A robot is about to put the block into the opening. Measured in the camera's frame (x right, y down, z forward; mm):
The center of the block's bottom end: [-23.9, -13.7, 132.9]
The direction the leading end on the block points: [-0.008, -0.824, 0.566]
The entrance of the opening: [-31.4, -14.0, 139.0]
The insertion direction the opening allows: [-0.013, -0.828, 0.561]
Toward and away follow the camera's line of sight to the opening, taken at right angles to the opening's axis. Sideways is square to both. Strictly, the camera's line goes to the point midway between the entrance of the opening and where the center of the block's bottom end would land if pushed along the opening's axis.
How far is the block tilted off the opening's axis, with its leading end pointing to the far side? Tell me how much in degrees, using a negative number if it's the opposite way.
0.3

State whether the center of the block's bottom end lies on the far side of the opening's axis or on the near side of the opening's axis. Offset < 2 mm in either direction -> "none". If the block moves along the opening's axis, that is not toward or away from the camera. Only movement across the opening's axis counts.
Near side

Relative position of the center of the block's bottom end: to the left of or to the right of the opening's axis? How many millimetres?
6.0 mm right

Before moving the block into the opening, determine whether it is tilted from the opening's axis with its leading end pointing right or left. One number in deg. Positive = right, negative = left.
0.4
